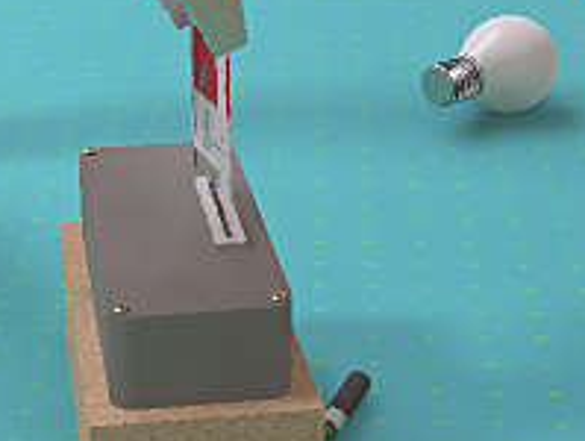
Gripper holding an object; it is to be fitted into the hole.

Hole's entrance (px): (220, 208)
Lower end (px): (212, 183)
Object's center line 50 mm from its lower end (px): (208, 56)
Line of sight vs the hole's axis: 66°
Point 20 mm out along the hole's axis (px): (219, 160)
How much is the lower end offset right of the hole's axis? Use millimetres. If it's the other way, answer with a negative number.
-2.6
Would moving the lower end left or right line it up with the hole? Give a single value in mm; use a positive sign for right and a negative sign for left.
2.6
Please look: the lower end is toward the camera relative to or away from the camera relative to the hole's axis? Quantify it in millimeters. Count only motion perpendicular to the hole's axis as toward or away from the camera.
Unclear from this view: somewhere between 4.0 mm toward and 8.0 mm away. I'd look again from closer, or from another side.
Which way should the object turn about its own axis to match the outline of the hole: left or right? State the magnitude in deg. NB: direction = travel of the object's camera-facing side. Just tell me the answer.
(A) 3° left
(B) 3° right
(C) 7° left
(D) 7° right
C
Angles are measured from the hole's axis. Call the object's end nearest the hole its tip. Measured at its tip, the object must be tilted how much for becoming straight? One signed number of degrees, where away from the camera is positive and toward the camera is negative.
+7°
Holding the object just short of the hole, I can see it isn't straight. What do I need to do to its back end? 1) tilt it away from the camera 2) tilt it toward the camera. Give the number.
2
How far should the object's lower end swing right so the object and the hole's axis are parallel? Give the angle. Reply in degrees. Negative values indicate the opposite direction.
-1
